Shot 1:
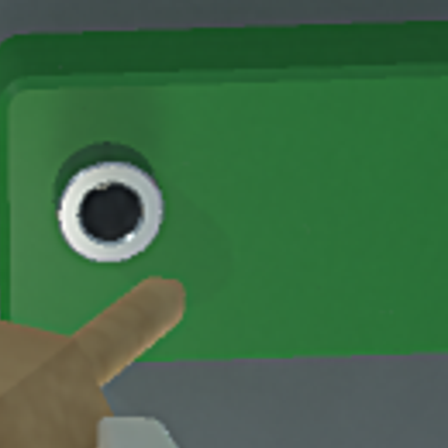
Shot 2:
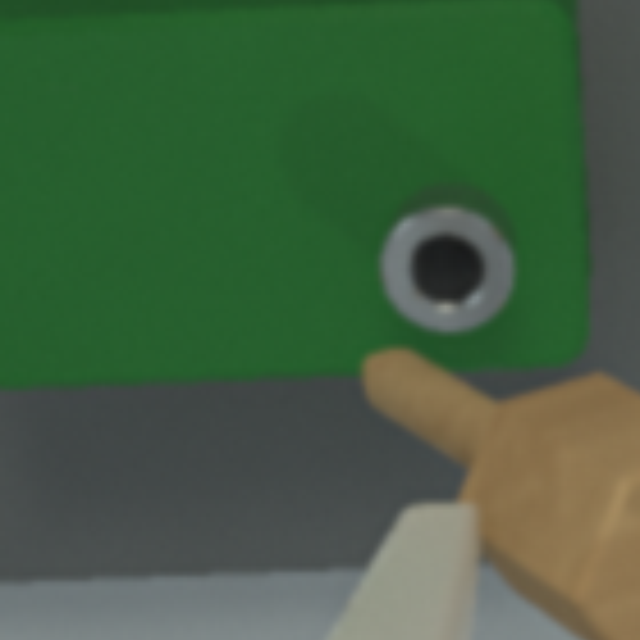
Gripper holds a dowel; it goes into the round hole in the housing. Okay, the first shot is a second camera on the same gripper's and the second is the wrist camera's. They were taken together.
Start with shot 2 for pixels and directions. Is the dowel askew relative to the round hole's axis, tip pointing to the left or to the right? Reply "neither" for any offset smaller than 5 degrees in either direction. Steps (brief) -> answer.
Tip at (376,368)
30 mm back along its center line: (552,480)
If it were straight, that would be at (336,521)
The difference has a component of 201.8 px to the right
At about 12.77 px/mm, that's 201.8 / 12.77 = 15.8 mm
Its rear end leans asin(15.8 / 30) = 32° that way, so its tip points to the left
Final answer: Left

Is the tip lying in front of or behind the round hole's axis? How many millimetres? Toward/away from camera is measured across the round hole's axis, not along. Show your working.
Shot 2: tip at (376,368), round hole at (446,271)
Shot 1: tip at (173,291), round hole at (110,214)
Let g be the gap along the axis, d the offset away from shot 2's camera, and s the offset to the right in shot 2
s ≈ -4.5 mm
In shot 2 it looks 9.9 mm out along the axis: 0.36 g + 0.93 d + 0.03 s = 9.9
In shot 1 it looks 10.1 mm out along the axis: 0.36 g - 0.79 d - 0.49 s = 10.1
Solving: g = 24.7 mm, d = 1.2 mm
Final answer: 1.2 mm behind

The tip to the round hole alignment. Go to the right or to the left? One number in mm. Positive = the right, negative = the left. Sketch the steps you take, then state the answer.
Tip at (376,368), round hole at (446,271)
Gap along the axis ≈ 24.6 mm
Pushed straight in, it lands at (401,272)
Its miss has a component of 44.3 px to the left
Scale that way ≈ 9.95 px/mm
Offset = 44.3 / 9.95 = 4.5 mm
Final answer: +4.5

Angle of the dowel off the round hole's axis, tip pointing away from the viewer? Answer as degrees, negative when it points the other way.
+12
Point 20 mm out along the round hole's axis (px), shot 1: (127,275)
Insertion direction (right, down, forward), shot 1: [0.00, -0.45, 0.89]
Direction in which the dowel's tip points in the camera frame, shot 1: [0.55, -0.40, 0.73]
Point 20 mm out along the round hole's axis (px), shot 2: (431,348)
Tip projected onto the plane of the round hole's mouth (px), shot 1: (147,213)
